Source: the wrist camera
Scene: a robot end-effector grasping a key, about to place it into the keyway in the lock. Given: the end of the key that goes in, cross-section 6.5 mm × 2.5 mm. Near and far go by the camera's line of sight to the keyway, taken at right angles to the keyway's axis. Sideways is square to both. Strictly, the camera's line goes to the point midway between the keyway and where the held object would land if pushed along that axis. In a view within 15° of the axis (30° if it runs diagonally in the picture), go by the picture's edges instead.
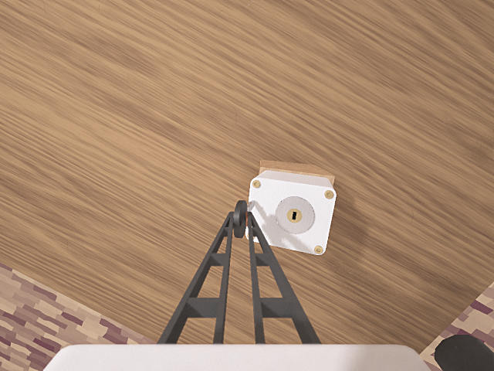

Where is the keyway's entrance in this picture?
[294, 215]
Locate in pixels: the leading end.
[253, 201]
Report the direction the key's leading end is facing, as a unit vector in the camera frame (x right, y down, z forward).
[0.24, -0.23, 0.94]
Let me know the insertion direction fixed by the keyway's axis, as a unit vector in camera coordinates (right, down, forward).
[0.28, -0.21, 0.94]
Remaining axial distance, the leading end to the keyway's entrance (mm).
Unclear from this far: about 0 to 15 mm. A closer look would settle it.
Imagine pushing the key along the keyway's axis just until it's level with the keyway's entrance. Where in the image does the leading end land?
[253, 201]
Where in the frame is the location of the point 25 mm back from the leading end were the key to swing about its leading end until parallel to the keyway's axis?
[246, 209]
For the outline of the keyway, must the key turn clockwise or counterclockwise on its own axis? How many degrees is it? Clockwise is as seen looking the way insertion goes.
Can't tell exactly from this view: probably between 28.0° clockwise and 3.0° counterclockwise. I'd look again from closer, or from another side.
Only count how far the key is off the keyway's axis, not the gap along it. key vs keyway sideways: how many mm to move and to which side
35.5 mm, right
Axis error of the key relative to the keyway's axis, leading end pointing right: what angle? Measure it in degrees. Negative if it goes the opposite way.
-2.1
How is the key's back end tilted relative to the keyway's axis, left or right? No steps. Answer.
right
